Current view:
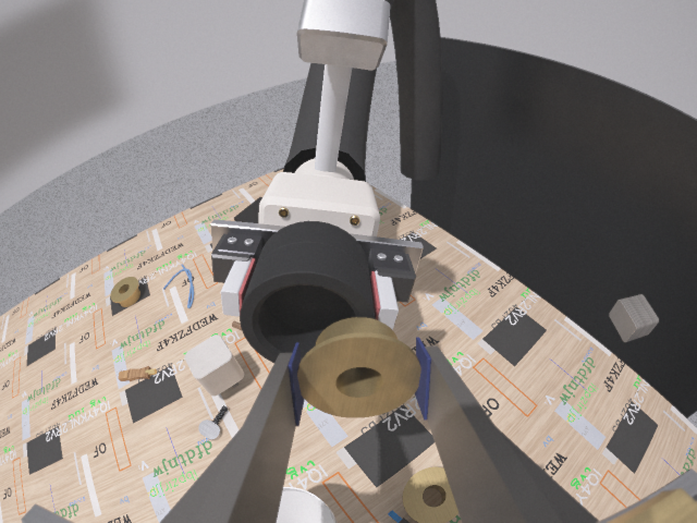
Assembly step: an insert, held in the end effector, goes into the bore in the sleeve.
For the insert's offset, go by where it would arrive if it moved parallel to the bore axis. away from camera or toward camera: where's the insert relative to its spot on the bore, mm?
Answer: away from camera, 7 mm
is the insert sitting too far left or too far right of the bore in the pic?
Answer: too far right
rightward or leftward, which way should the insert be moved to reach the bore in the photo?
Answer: leftward
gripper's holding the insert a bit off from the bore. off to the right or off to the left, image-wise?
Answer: to the right
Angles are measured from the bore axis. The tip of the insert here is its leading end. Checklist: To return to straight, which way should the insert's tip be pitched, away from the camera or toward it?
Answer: The tip should be pitched 3° toward the camera.
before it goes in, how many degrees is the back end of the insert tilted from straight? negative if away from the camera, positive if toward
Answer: +3°
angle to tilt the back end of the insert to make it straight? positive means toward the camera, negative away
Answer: -3°
